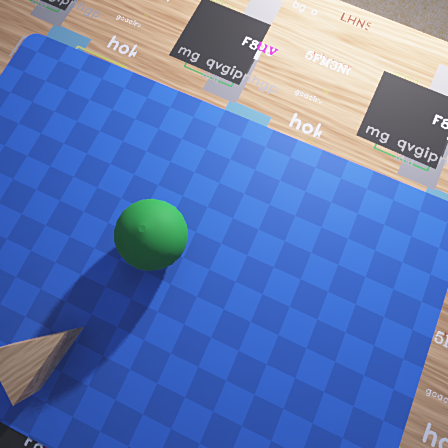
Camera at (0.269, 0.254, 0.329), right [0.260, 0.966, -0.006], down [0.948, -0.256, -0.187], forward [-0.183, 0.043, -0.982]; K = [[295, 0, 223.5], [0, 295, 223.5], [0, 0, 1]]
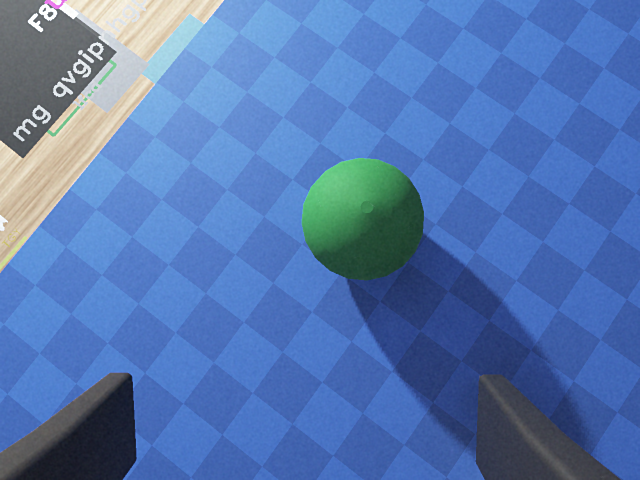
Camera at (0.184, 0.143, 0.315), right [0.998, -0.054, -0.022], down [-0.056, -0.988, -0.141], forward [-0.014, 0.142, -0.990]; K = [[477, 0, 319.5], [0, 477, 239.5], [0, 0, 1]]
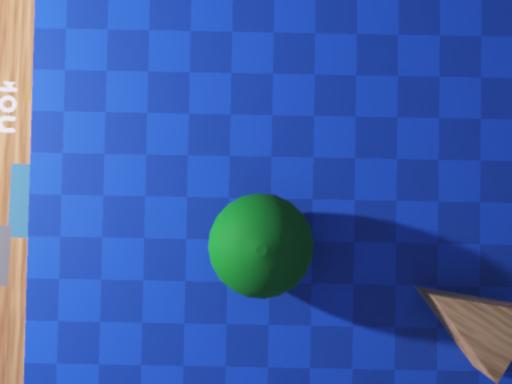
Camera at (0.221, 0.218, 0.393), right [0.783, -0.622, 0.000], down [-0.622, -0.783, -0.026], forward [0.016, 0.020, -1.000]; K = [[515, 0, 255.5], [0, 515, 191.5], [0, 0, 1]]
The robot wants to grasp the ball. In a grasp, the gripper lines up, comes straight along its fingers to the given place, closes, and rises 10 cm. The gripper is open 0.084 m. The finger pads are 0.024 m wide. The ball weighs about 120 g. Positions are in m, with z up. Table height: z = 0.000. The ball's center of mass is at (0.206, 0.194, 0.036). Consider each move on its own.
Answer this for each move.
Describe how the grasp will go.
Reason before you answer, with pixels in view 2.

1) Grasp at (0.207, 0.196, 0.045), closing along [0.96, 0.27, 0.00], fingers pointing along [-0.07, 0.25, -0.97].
Open fingertips: (295, 236) and (433, 189)
Their height above the table: 0.045 m
Way in: clear.
The fingers overlap it by 0.028 m from their tips.
Width at the pads: 0.069 m
Once gripped, the pads press on it about 10° from head-on.
Weight: about 120 g
Center of mass: (362, 219)
The pads can hold that.
Answer: It's held firmly, and lifts cleanly.

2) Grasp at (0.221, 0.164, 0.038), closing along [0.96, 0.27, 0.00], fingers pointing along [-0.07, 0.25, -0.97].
Open fingertips: (323, 292) and (459, 244)
Their height above the table: 0.038 m
Way in: clear.
The fingers overlap it by 0.019 m from their tips.
They meet a corner or a slope.
That's too steep for friction to hold.
Answer: It slips out as the fingers close.
